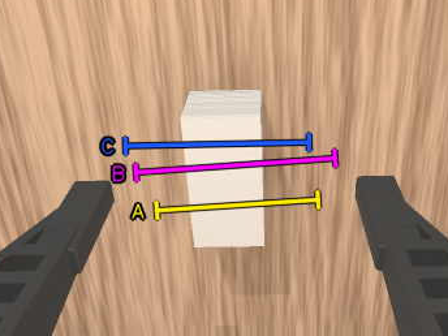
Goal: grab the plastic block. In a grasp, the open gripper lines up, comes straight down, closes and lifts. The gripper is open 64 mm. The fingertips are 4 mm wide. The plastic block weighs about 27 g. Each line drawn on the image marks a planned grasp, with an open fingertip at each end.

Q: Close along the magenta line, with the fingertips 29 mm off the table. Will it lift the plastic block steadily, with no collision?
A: No
